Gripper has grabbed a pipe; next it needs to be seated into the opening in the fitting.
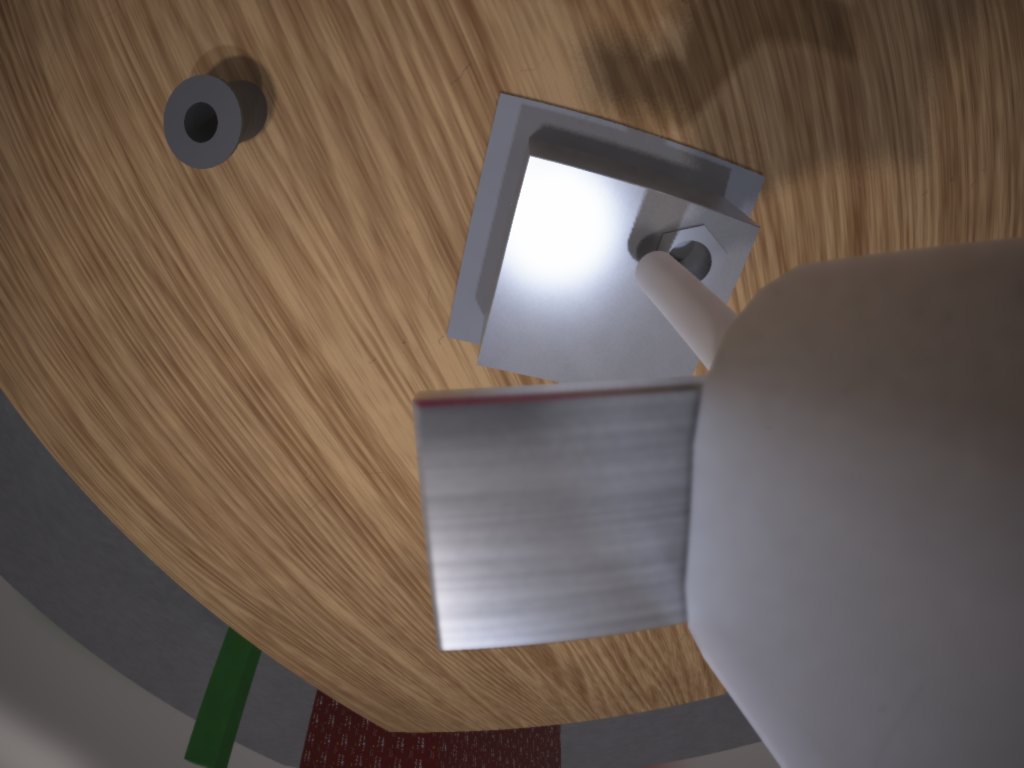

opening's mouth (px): (689, 263)
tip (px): (656, 272)
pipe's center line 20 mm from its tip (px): (679, 295)
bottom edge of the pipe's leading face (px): (653, 292)
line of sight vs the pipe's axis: 29°
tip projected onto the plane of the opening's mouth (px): (648, 257)
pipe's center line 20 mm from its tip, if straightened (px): (670, 299)
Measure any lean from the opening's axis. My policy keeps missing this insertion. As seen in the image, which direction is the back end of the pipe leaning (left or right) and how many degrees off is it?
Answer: Right, 7 degrees
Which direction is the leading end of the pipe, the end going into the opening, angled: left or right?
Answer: left
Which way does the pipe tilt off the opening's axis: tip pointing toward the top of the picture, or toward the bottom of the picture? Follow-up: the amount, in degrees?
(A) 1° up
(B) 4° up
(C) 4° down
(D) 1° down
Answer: C
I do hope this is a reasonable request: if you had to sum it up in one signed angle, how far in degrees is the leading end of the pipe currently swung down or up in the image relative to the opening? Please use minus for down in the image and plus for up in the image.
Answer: -4°
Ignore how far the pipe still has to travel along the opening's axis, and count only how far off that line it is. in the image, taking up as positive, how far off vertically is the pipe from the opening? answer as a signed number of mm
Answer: +1.2 mm
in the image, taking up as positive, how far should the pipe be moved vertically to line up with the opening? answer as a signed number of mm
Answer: -1.2 mm
